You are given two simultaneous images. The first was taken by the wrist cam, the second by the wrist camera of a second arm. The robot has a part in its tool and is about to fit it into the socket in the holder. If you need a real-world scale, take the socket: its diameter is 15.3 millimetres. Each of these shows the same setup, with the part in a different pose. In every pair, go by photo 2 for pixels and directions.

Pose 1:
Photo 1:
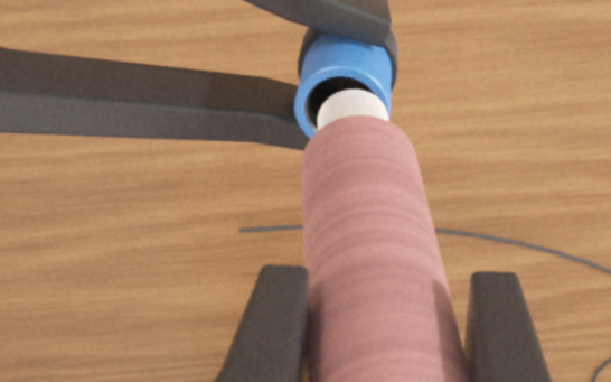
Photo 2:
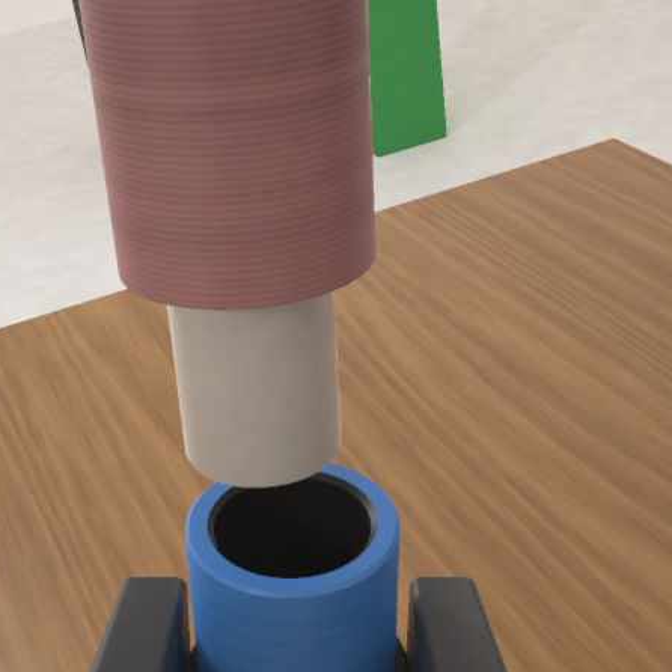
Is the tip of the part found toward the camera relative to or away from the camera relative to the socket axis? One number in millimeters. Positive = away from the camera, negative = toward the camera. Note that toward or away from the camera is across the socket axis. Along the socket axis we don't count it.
2.1
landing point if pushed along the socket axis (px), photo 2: (267, 508)

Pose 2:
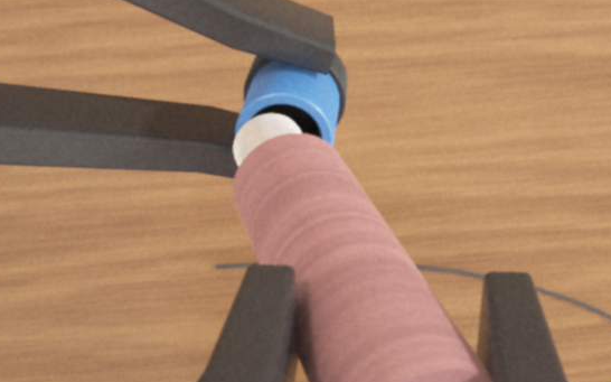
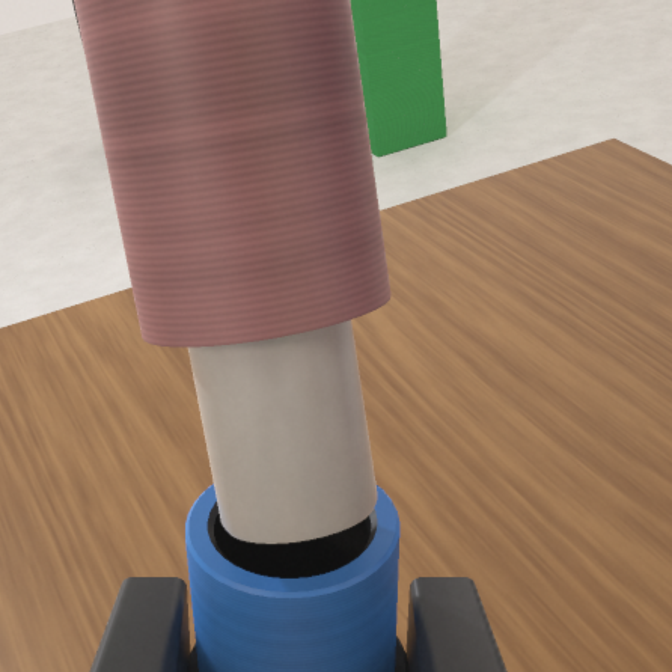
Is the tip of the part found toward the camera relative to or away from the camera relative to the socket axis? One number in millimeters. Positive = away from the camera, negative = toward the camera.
-2.9
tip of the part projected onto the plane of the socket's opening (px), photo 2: (301, 540)
